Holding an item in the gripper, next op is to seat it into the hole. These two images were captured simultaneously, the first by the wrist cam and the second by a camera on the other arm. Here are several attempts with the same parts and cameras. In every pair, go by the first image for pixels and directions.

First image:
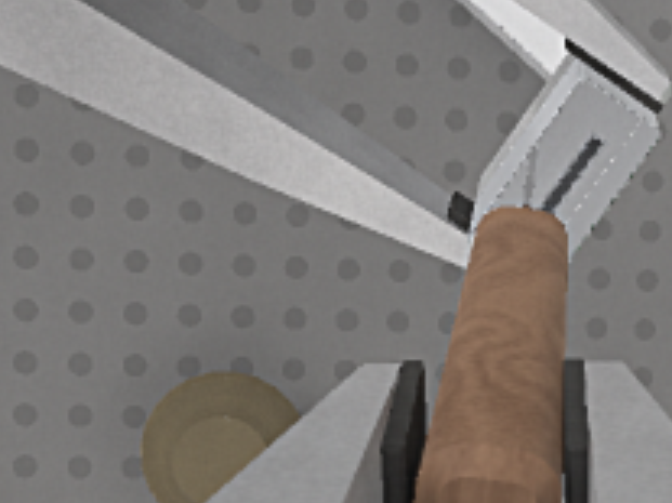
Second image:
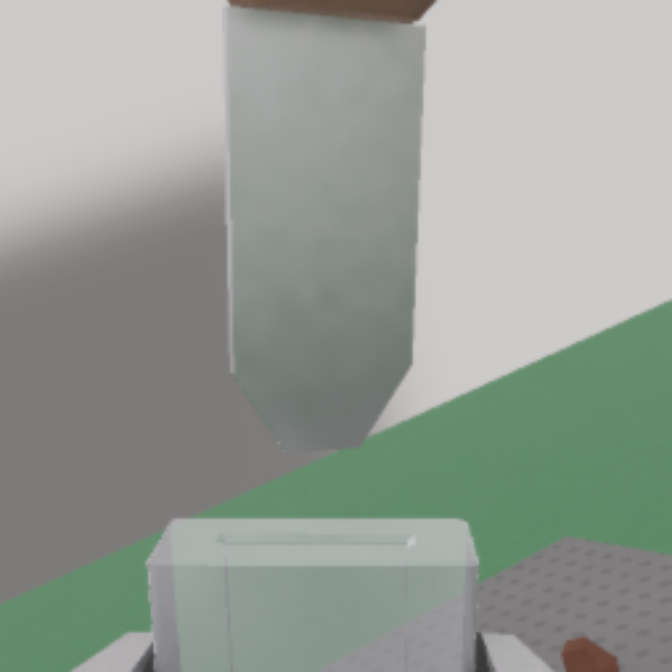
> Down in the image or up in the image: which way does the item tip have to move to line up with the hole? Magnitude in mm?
2.5 mm down
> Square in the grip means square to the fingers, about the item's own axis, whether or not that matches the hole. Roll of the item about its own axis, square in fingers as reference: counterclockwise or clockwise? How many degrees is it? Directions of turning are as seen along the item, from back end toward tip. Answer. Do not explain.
9 degrees clockwise
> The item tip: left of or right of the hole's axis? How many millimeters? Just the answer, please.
5.6 mm left
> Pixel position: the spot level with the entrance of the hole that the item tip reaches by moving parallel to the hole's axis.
[528, 174]

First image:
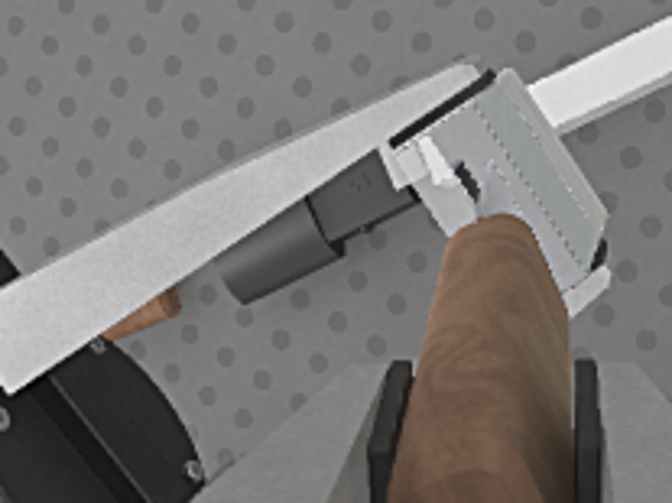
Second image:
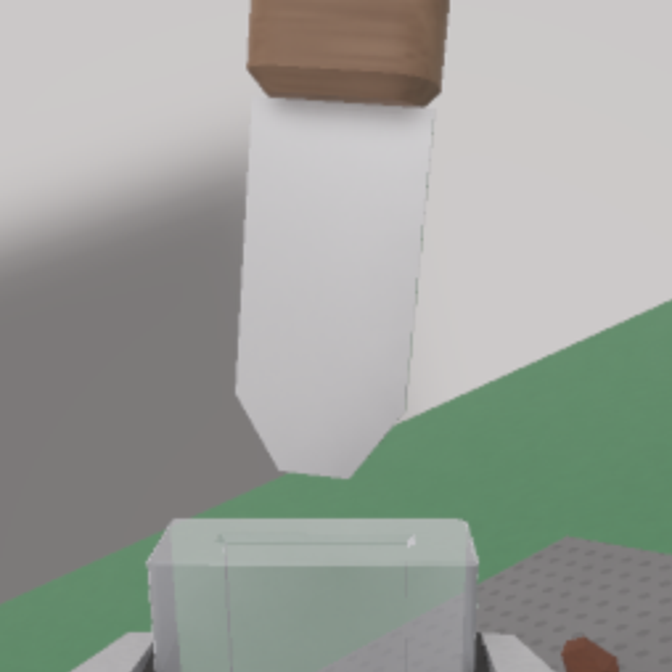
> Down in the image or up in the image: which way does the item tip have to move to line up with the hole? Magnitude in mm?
3.7 mm down
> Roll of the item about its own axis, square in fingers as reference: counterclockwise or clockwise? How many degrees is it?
22 degrees counterclockwise
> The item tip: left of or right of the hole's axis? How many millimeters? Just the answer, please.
4.8 mm right
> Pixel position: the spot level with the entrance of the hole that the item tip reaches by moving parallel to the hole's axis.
[519, 196]

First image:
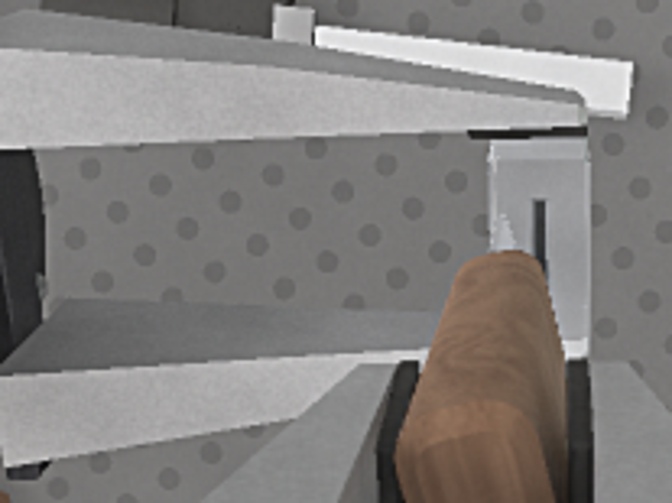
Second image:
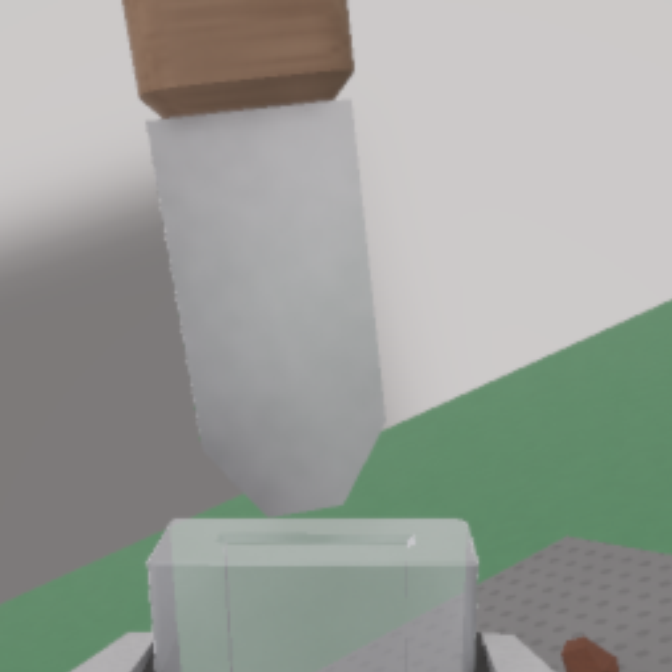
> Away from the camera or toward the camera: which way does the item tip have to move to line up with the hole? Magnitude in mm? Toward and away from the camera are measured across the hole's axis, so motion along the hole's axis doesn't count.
0.7 mm away
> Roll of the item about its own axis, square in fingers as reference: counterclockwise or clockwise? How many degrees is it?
13 degrees counterclockwise
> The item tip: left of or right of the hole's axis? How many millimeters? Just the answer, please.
3.6 mm left
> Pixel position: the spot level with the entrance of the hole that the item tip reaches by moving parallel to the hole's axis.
[518, 256]

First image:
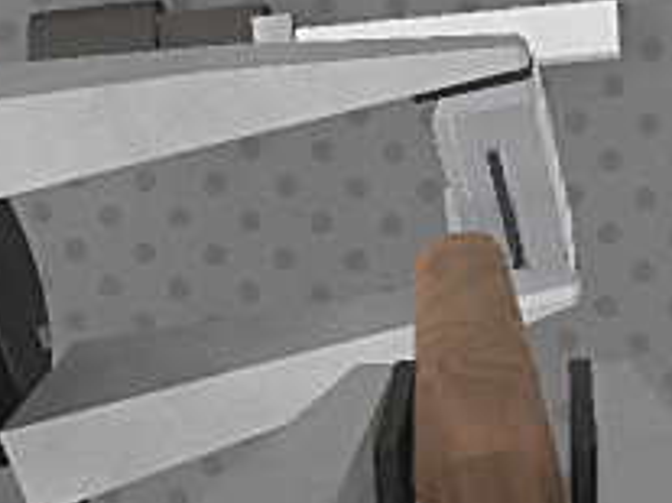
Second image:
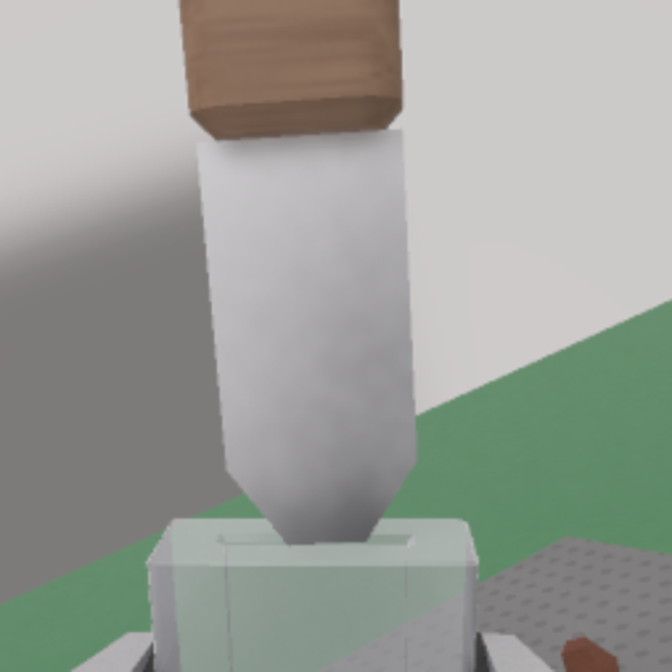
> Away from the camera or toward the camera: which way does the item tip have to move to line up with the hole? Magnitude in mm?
4.2 mm toward
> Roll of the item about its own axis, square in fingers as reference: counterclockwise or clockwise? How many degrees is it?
11 degrees counterclockwise
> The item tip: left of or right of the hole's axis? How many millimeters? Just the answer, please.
6.8 mm left
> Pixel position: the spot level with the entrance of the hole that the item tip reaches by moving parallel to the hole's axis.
[460, 231]

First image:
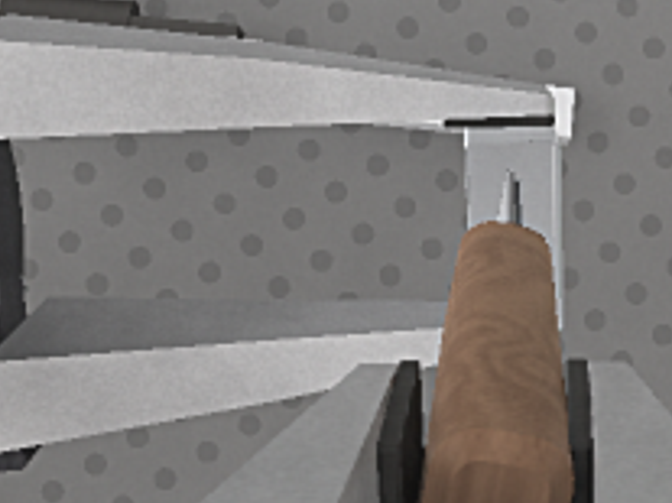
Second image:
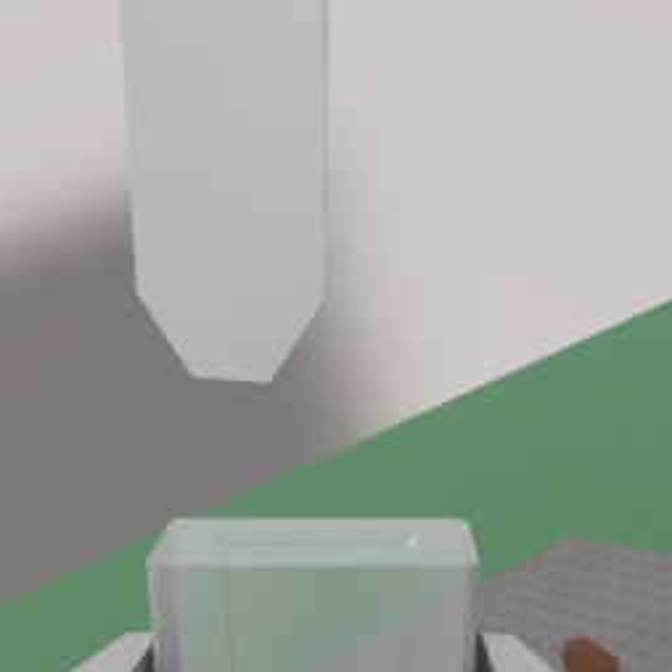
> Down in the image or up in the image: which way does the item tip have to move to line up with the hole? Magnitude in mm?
8.0 mm down
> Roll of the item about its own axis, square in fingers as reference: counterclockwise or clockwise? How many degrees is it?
13 degrees clockwise
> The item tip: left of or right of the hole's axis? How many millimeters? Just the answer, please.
3.1 mm left
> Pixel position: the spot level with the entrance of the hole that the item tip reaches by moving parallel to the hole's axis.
[496, 194]
